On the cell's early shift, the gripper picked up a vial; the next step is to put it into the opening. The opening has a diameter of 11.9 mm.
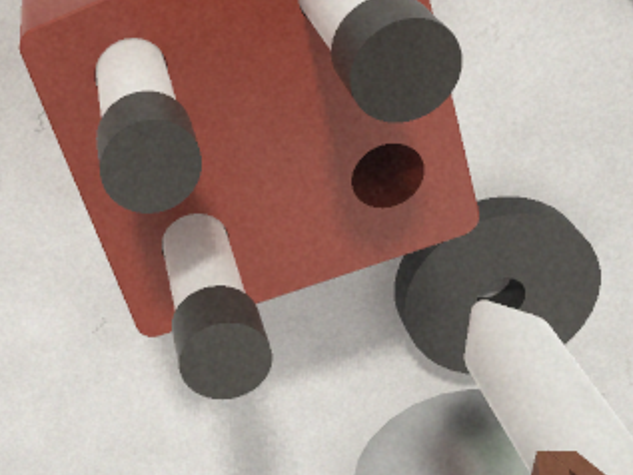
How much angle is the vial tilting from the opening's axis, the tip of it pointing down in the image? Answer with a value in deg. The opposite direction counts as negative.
-2
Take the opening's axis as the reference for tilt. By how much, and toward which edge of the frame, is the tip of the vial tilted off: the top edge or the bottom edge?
2° toward the top edge
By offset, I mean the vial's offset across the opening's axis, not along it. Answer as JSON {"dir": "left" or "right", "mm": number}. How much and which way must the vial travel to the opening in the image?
{"dir": "left", "mm": 3.4}
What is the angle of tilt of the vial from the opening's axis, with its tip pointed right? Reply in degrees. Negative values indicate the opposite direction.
-2
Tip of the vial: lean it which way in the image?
Right
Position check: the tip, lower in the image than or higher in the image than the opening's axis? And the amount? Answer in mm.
Lower, 2.9 mm
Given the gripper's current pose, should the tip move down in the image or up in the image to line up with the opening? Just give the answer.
Up
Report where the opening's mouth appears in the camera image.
(387, 176)
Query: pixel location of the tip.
(481, 308)
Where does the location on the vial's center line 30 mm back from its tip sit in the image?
(571, 442)
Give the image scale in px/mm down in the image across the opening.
5.6
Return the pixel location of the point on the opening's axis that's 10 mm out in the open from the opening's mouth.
(404, 201)
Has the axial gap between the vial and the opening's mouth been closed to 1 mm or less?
No
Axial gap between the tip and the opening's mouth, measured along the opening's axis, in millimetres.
39.4 mm
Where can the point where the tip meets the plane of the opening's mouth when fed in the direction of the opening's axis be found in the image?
(404, 192)
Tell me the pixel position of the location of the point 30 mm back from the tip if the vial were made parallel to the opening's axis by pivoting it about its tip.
(566, 436)
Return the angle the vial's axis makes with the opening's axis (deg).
2°
